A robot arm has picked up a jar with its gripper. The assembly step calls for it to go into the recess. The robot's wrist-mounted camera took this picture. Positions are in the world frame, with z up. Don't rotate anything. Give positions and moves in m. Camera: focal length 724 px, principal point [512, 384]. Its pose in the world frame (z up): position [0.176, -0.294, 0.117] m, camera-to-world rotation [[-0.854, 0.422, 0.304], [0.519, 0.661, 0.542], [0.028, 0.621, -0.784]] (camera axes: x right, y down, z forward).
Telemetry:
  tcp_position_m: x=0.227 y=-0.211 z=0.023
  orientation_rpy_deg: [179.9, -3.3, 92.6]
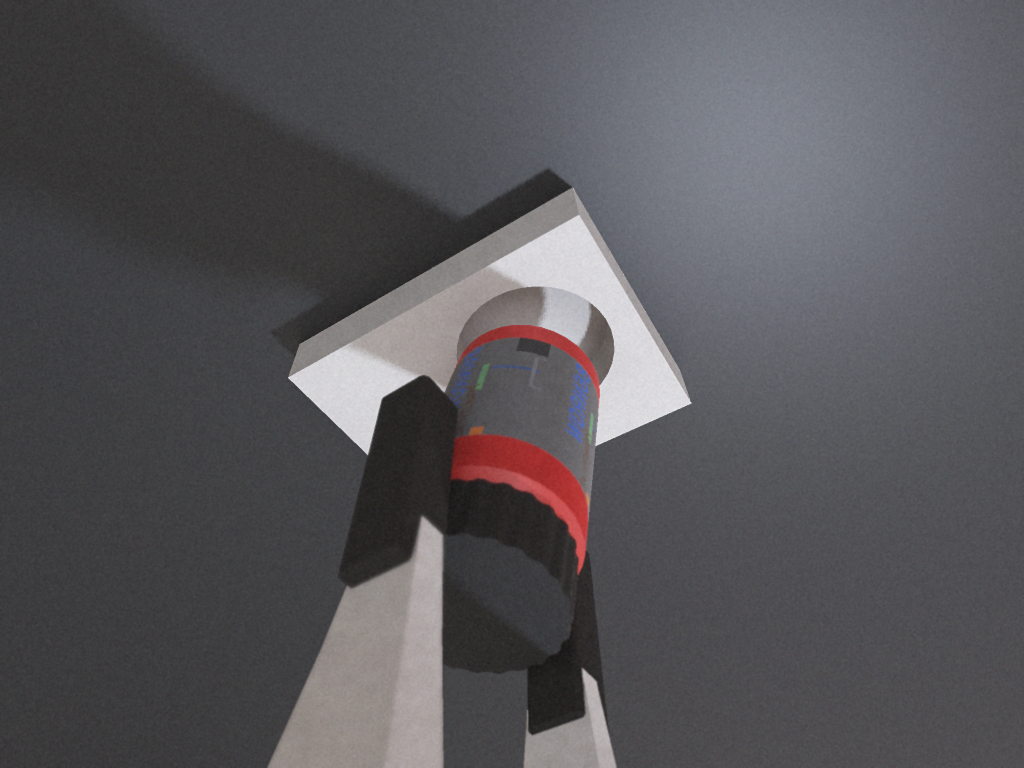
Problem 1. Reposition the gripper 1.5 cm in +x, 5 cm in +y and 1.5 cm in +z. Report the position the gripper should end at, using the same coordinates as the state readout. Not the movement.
x=0.242 y=-0.161 z=0.038
